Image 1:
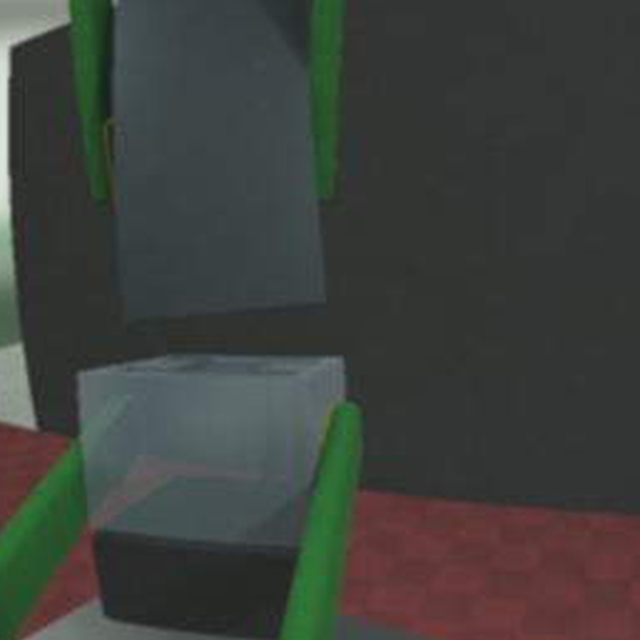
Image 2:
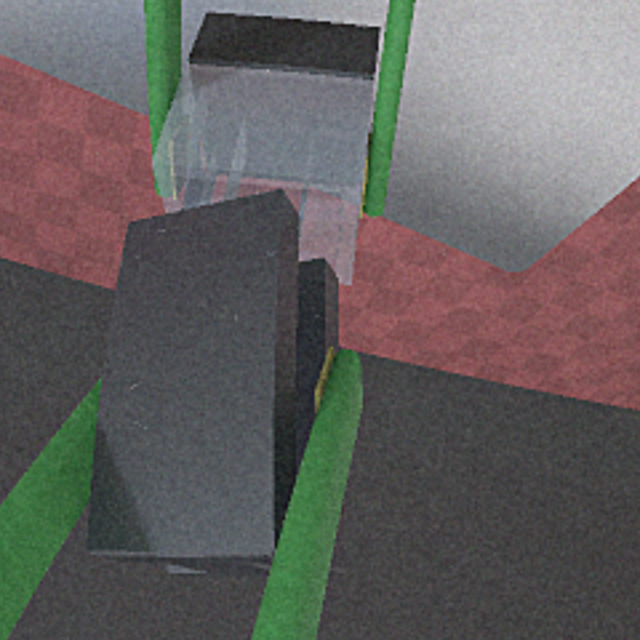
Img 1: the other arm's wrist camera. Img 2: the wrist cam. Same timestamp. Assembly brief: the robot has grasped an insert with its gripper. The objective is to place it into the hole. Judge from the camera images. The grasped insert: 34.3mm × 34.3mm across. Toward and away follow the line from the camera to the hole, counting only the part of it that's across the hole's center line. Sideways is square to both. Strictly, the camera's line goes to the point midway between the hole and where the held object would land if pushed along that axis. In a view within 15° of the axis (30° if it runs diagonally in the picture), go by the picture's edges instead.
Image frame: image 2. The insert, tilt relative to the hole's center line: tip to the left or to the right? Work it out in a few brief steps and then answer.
Tip at [237, 249]
50 mm back along its center line: [224, 484]
If it were straight, that would be at [201, 484]
The difference has a component of 23.1 px to the right
At about 5.45 px/mm, that's 23.1 / 5.45 = 4.2 mm
Its back end leans asin(4.2 / 50) = 5° that way, so its tip points to the left
Final answer: left

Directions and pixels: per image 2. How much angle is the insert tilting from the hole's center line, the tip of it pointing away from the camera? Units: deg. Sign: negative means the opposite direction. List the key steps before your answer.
If it were straight, the insert would be seen about 61° from end-on
It's seen about 57° from end-on
Its back end leans 61 - 57 = 4° nearer to the camera, so its tip points further from the camera
Final answer: +4

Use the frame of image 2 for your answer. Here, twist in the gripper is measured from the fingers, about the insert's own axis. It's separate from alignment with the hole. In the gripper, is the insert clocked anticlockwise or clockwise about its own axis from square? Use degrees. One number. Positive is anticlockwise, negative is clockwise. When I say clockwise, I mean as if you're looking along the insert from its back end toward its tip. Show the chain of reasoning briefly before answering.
Across its tip, its midline runs from [171, 262] to [310, 235]
Square in the fingers, that would run from [166, 255] to [313, 243]
So it's rolled about 10° anticlockwise
Final answer: +10

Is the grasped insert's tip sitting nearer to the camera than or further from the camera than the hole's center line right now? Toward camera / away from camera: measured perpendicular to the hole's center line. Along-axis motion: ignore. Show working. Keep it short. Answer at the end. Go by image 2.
Image 2: tip at [237, 249], hole at [261, 231]
Image 1: tip at [223, 314], hole at [224, 365]
Let g be the gap along the axis, d the offset away from image 2's camera, and s the offset to the right in image 2
s ≈ -4.3 mm
In image 2 it looks 4.7 mm out along the axis: 0.85 g + 0.52 d + 0.01 s = 4.7
In image 1 it looks 9.6 mm out along the axis: 1.0 g + 0.08 d + 0.04 s = 9.6
Solving: g = 10.4 mm, d = -7.9 mm
Final answer: nearer

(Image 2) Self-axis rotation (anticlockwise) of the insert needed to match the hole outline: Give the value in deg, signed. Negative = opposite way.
-20

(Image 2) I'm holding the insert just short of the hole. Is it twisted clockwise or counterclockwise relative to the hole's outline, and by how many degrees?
Counterclockwise, 20 degrees.

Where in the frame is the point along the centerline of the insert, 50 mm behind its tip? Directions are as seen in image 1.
[209, 65]

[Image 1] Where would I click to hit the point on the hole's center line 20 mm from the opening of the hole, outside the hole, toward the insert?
[224, 267]

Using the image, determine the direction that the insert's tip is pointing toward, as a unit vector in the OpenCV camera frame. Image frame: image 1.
[0.09, 0.99, 0.05]

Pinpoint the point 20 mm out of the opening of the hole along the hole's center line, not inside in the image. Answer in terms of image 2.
[247, 309]

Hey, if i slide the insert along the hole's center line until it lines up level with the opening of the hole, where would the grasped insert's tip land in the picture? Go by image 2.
[246, 208]

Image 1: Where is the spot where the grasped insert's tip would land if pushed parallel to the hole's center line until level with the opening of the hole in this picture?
[224, 369]

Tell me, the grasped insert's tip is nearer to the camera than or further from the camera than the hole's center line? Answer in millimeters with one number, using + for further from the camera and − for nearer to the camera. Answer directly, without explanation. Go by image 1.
-9.2
